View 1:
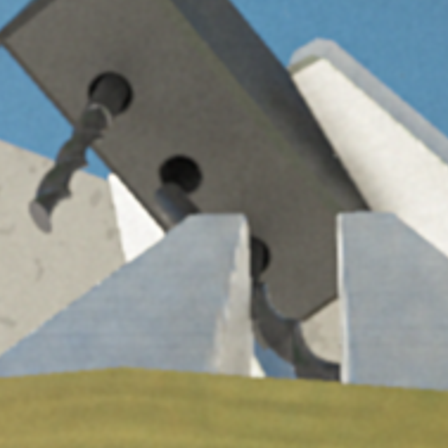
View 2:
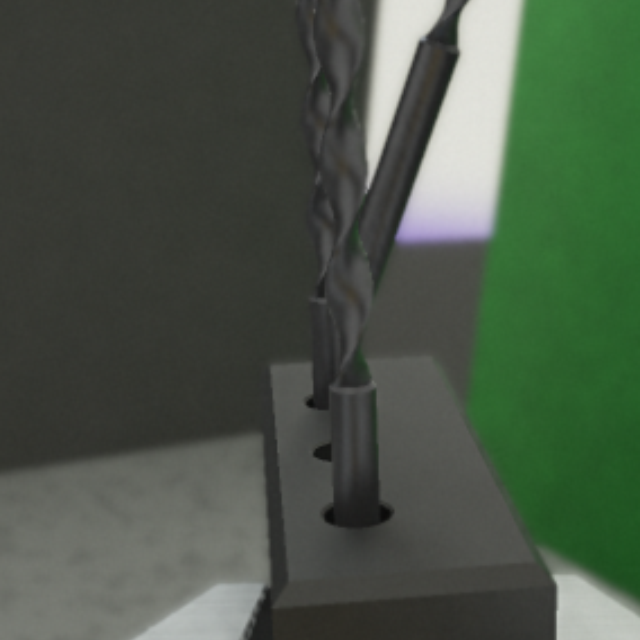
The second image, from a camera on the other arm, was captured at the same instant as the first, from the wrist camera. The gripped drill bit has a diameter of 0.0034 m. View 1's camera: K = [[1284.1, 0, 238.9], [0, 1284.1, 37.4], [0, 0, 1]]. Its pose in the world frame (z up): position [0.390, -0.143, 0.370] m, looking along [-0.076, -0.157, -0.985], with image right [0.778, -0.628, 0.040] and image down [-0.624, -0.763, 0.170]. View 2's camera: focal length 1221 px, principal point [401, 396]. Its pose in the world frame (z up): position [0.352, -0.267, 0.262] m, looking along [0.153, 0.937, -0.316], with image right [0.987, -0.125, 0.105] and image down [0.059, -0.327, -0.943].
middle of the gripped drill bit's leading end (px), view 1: [167, 197]
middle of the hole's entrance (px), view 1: [180, 176]
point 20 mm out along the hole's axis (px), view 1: [158, 245]
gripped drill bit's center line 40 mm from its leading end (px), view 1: [295, 346]
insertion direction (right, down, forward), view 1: [0.06, -0.24, 0.97]
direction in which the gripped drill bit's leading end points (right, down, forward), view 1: [-0.30, -0.17, 0.94]
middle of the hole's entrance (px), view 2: [343, 449]
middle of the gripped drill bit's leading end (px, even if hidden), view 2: [349, 310]
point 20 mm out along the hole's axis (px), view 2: [333, 208]
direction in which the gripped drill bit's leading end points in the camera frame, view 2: [-0.32, 0.84, 0.44]
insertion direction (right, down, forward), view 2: [0.02, 0.95, 0.33]
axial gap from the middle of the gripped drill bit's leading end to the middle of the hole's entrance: 11 mm
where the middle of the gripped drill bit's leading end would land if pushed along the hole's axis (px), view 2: [354, 442]
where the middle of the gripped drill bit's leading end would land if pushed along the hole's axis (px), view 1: [179, 161]

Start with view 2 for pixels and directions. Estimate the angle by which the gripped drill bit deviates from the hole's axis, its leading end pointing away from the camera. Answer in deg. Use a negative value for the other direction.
10

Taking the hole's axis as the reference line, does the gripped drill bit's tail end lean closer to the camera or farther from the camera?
closer

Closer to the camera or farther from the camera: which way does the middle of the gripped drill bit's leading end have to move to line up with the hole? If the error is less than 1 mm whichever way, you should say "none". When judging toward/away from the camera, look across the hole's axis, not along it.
closer

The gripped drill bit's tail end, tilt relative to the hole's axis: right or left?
right

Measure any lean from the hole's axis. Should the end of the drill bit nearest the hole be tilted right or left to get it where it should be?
right

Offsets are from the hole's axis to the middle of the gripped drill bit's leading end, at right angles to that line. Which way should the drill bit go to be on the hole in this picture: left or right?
left

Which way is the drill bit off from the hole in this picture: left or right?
right
